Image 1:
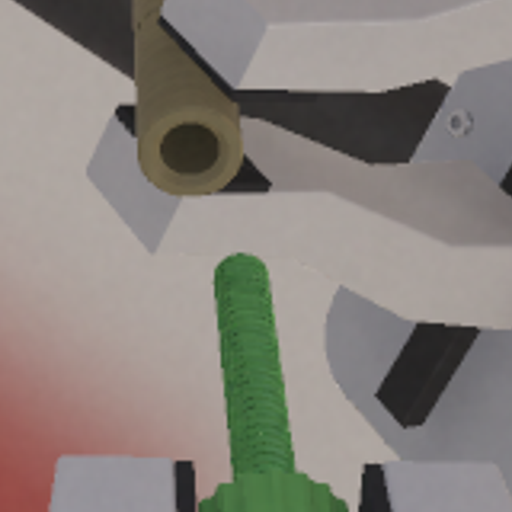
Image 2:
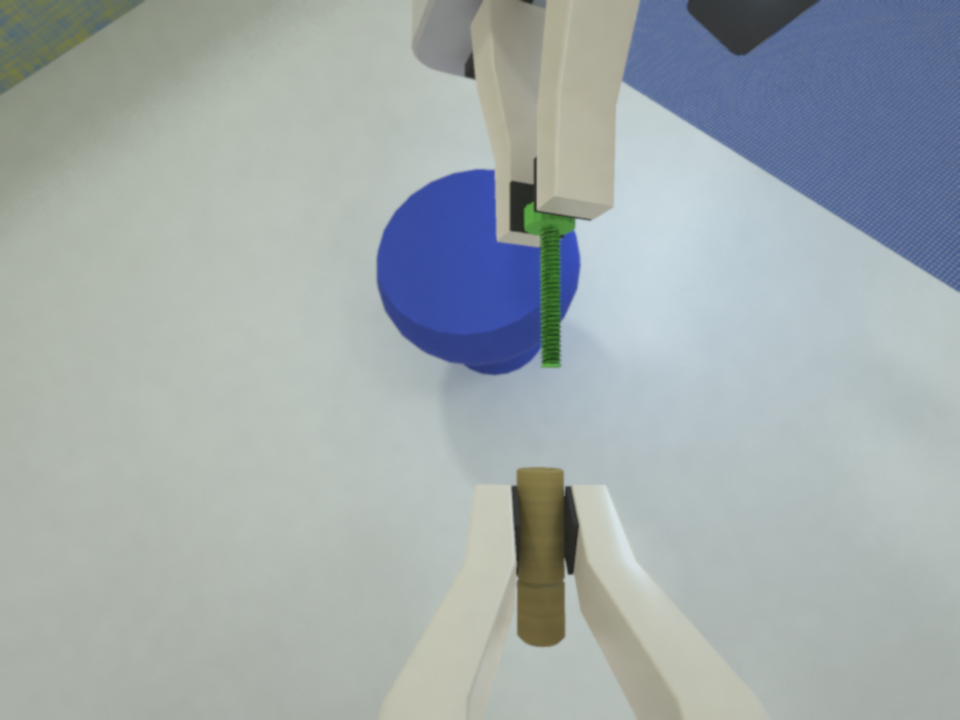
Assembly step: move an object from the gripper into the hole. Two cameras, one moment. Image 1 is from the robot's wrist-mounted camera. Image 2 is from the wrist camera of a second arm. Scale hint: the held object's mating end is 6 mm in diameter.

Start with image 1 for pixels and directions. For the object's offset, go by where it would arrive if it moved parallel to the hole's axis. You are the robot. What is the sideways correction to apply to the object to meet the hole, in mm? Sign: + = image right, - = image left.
-4.3 mm

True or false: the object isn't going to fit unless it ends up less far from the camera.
False
